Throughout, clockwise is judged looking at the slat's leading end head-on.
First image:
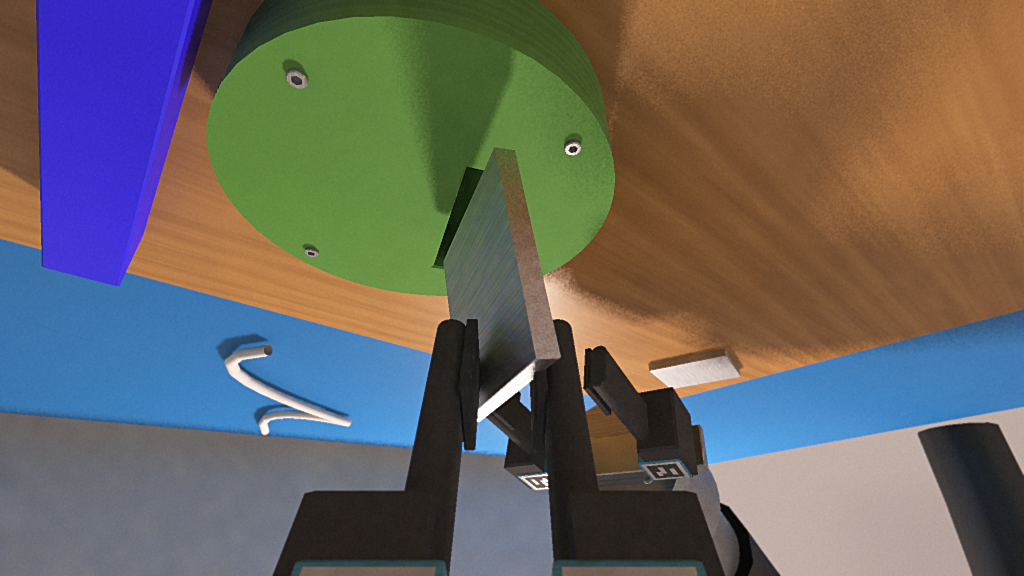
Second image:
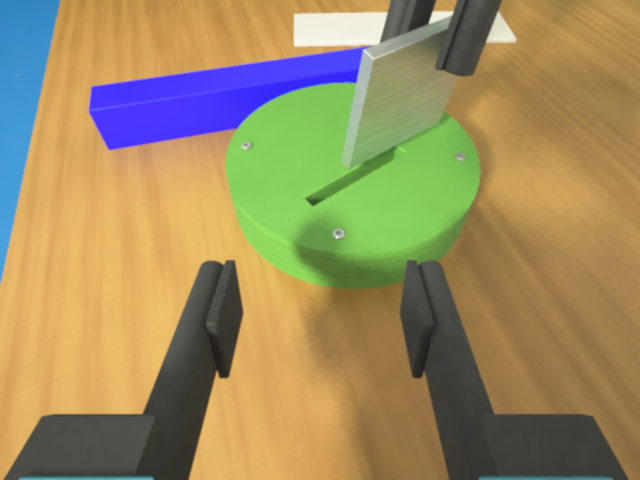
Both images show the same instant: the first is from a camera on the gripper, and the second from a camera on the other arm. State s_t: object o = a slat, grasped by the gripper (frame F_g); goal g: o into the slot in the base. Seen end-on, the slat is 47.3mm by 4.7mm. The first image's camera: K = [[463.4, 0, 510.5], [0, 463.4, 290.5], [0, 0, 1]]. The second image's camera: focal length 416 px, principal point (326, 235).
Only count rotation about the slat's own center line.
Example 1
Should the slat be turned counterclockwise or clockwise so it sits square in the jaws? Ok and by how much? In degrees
Clockwise, 21 degrees
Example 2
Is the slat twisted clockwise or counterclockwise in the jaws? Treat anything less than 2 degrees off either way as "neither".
Counterclockwise
